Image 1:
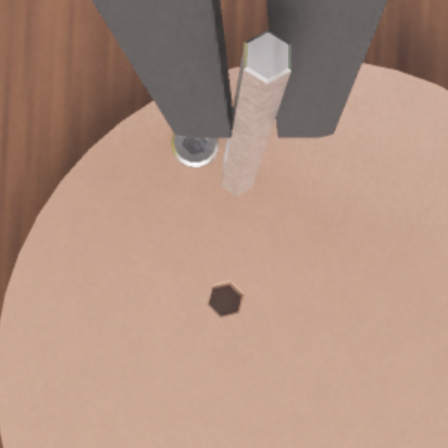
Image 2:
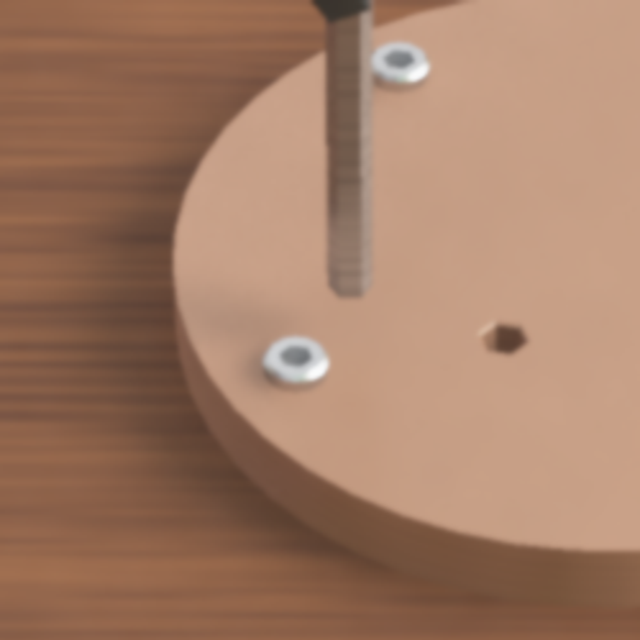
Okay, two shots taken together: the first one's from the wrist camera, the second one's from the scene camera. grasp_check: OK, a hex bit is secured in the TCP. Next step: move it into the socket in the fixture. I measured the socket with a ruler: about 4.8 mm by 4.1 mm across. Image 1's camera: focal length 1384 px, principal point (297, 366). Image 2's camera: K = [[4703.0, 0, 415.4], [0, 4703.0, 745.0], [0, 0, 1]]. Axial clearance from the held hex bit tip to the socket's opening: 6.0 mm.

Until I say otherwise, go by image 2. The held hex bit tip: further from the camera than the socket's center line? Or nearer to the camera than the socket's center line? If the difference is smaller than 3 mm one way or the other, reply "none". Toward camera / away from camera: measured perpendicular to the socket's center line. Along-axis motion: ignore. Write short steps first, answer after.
Tip at (350, 286), socket at (503, 337)
Gap along the axis ≈ 6.0 mm
Pushed straight in, it lands at (350, 332)
Its miss has a component of 3.2 px further from the camera
Scale that way ≈ 6.8 px/mm
Offset = 3.2 / 6.8 = 0.5 mm
Answer: none
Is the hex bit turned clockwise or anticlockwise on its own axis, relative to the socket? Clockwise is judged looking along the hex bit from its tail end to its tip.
anticlockwise
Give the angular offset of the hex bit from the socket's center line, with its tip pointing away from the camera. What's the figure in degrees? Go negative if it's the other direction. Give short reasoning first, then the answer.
If it were straight, the hex bit would be seen about 49° from end-on
It's seen about 49° from end-on
Its tail end leans 49 - 49 = 0°
Answer: 0
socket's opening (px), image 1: (225, 298)
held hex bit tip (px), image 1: (236, 179)
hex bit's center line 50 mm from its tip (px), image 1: (257, 97)
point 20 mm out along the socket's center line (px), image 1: (230, 287)
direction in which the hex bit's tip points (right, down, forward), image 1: [-0.08, 0.02, 1.00]
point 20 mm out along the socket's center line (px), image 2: (507, 180)
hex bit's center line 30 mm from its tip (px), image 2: (348, 42)
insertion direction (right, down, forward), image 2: [-0.01, 0.68, 0.73]
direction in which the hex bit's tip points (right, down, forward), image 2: [-0.01, 0.68, 0.73]
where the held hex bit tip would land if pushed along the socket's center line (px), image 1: (235, 186)
